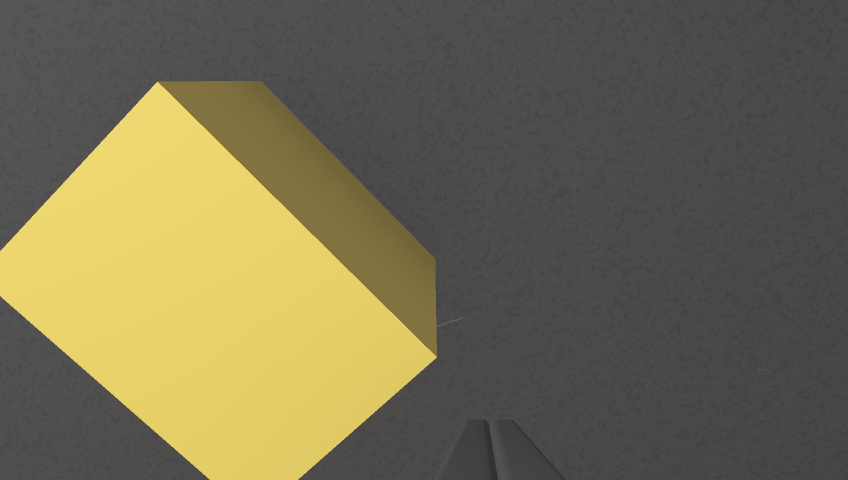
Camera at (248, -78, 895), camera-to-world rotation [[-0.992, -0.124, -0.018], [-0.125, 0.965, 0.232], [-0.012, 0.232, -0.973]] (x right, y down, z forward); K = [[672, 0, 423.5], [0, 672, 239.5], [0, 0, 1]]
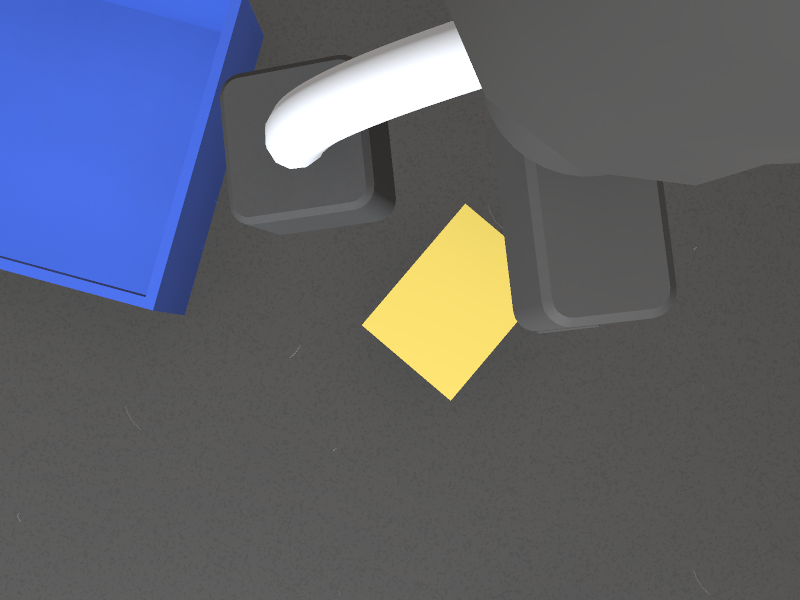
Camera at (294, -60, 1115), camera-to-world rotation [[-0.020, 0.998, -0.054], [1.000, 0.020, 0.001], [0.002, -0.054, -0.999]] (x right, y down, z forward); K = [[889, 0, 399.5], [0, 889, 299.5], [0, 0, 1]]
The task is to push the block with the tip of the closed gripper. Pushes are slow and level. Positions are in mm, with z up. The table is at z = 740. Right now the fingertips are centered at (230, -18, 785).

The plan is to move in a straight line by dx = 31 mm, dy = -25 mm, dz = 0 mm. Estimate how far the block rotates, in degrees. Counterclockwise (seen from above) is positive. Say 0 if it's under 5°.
18

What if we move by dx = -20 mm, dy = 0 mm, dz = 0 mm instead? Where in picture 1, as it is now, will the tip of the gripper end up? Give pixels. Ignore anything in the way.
(600, 445)
